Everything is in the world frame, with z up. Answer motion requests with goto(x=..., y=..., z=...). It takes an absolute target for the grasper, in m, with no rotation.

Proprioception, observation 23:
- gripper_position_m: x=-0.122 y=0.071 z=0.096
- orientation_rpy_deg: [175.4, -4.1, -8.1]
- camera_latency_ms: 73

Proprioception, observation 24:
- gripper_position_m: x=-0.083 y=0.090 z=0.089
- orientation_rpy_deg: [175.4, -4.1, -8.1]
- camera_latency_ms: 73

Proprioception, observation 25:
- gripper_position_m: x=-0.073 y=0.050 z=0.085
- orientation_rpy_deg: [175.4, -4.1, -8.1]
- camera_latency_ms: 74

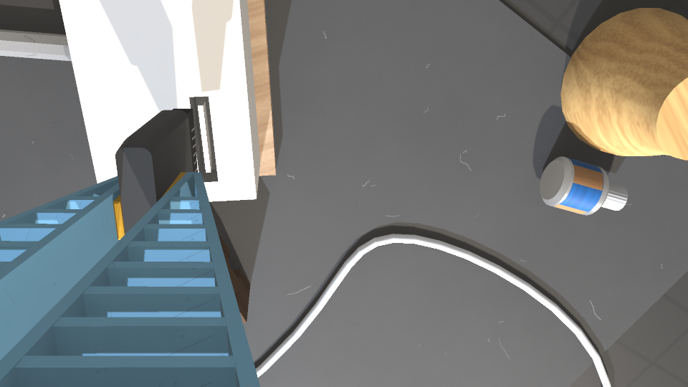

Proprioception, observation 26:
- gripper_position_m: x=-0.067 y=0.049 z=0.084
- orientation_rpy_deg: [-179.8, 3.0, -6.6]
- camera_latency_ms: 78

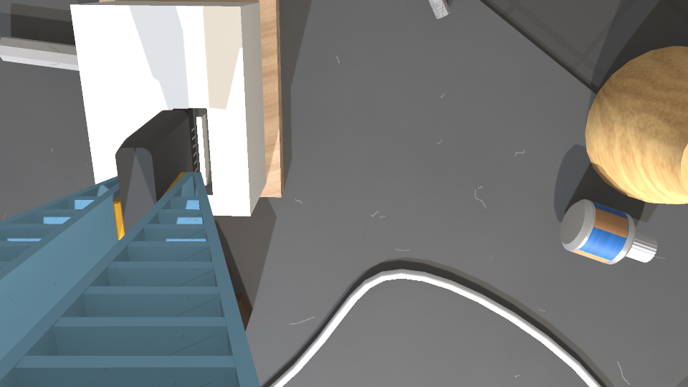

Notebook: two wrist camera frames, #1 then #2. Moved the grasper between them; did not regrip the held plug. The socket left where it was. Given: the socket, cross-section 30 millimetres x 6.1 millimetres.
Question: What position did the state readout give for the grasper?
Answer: x=-0.067 y=0.049 z=0.084
